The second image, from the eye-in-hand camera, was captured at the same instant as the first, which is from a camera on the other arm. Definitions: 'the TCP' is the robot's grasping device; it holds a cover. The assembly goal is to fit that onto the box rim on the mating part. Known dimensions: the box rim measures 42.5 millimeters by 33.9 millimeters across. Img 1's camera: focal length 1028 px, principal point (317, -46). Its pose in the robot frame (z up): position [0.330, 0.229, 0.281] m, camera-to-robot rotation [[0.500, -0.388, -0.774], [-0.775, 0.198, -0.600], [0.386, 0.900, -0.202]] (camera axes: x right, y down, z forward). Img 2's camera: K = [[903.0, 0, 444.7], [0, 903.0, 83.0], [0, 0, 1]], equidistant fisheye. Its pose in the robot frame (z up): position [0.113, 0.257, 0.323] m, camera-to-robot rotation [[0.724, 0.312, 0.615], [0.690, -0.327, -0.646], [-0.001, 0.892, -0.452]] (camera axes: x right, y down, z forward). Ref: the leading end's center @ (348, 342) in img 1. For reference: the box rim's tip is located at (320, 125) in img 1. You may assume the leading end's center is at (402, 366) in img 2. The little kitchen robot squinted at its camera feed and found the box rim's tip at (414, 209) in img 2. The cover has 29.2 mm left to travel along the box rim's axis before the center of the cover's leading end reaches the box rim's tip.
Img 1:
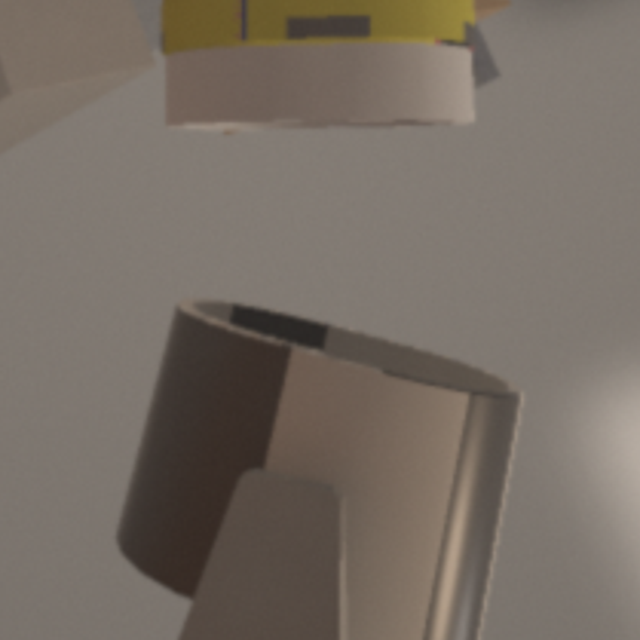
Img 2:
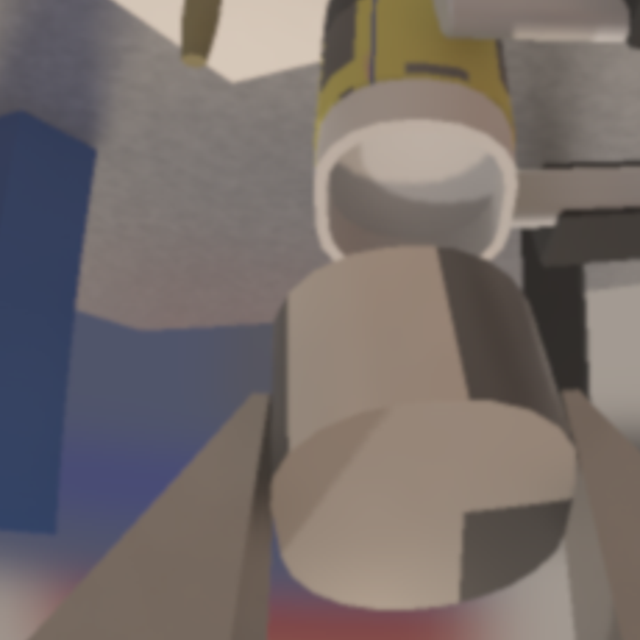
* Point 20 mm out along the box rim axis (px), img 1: (322, 274)
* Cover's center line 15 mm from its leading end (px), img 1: (322, 459)
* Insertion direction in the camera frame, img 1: [-0.02, -0.98, 0.19]
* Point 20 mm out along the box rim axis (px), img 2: (417, 306)
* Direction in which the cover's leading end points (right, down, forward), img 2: [-0.14, -0.46, 0.88]
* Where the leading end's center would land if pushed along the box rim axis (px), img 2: (400, 221)
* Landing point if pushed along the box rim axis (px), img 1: (343, 125)

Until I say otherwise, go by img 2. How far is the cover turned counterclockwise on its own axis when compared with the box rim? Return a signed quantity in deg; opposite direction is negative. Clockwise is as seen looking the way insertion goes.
1

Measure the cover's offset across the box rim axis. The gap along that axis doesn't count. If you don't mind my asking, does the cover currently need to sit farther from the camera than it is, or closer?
closer

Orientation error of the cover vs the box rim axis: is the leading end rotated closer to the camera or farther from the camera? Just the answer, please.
Farther

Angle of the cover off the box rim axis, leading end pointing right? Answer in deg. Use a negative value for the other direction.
-5

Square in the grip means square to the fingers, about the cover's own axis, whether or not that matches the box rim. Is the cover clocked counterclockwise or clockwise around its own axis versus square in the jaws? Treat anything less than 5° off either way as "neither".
neither

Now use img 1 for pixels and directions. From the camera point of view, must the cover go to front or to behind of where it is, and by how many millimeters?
To front, 2.0 mm

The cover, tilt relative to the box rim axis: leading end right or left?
Right

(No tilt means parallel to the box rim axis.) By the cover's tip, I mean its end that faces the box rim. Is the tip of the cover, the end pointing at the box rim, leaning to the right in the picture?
Yes
